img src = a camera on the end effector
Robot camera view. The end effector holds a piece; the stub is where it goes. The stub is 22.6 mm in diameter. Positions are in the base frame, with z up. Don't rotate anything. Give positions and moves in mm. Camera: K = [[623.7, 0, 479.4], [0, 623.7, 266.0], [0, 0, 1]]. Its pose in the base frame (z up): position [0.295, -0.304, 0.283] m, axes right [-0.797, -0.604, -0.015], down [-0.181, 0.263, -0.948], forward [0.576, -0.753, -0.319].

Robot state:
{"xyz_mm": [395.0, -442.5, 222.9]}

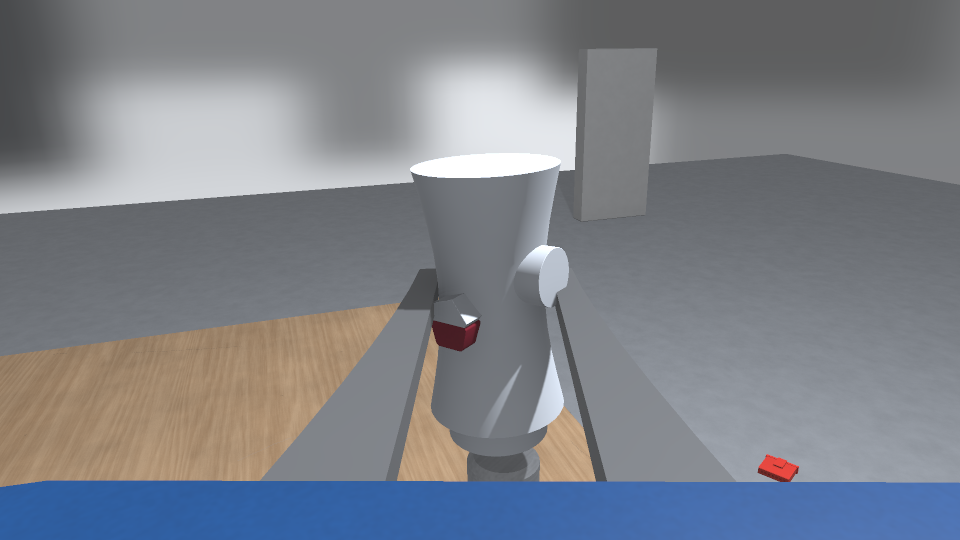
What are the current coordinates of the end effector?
[395.0, -442.5, 222.9]
